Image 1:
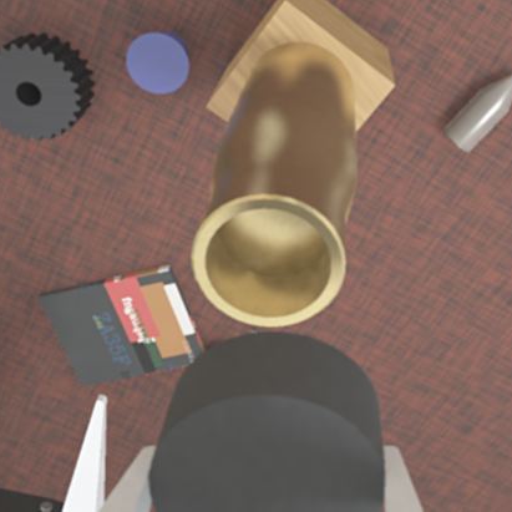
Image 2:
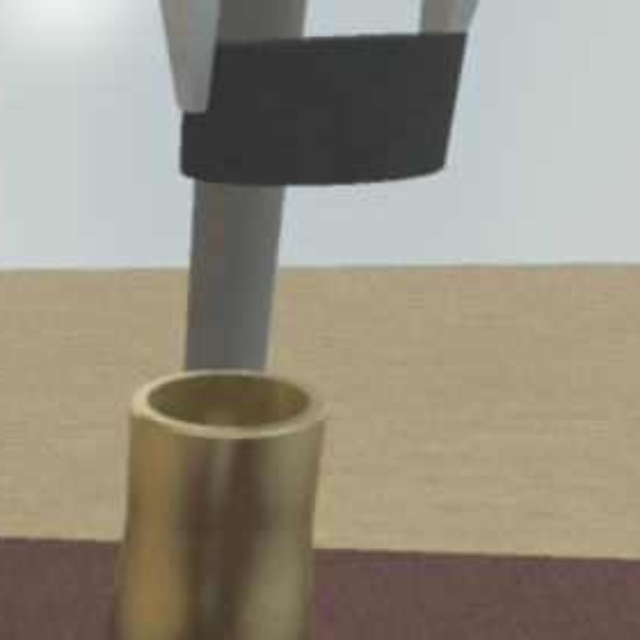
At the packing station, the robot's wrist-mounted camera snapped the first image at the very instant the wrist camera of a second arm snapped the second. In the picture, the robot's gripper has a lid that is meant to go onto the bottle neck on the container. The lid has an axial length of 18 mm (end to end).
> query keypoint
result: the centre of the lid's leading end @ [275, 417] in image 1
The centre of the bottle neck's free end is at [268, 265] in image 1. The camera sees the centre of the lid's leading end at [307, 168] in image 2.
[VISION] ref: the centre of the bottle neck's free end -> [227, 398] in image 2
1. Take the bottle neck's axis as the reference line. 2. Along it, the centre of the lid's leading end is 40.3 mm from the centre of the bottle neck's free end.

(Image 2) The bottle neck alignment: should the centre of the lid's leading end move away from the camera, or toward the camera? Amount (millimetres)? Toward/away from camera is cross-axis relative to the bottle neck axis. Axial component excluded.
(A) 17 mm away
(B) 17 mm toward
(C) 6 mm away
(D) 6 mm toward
C

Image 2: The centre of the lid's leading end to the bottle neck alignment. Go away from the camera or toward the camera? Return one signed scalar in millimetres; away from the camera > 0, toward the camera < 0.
6
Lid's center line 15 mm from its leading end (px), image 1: [269, 476]
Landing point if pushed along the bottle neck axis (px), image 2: [280, 410]
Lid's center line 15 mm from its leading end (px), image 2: [319, 60]

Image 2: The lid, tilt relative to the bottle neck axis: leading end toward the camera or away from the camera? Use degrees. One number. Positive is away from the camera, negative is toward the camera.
-1
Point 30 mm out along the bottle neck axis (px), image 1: [253, 342]
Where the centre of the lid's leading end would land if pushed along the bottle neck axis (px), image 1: [290, 300]
